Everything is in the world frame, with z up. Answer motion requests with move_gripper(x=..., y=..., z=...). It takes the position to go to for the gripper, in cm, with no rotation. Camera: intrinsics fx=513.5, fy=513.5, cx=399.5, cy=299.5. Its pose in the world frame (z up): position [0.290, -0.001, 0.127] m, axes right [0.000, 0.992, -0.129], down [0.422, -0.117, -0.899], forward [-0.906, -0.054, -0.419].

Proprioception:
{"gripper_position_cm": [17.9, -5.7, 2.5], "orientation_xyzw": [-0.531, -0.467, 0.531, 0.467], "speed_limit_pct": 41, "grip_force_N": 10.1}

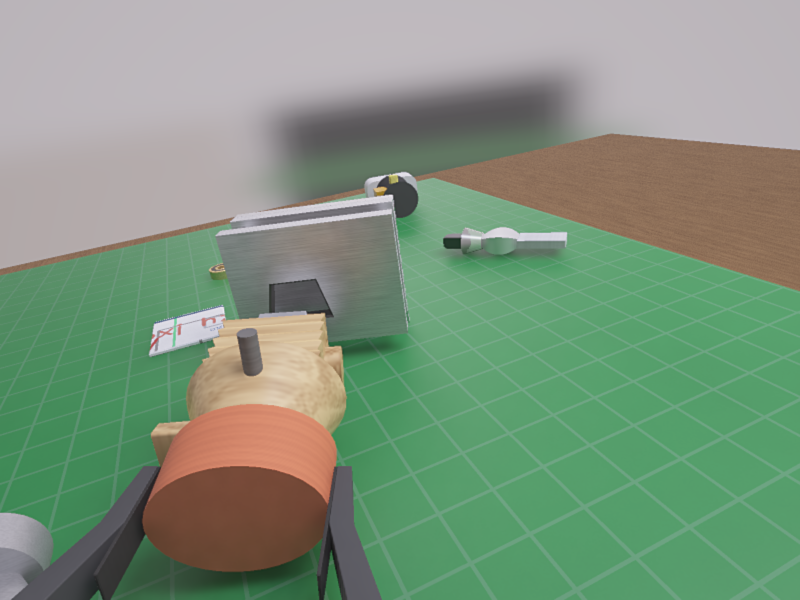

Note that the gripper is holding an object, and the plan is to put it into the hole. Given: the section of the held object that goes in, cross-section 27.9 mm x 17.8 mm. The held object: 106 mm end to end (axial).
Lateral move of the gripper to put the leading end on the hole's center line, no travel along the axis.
move_gripper(x=17.9, y=-5.3, z=3.2)

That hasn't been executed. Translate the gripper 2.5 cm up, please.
move_gripper(x=17.9, y=-5.7, z=5.0)
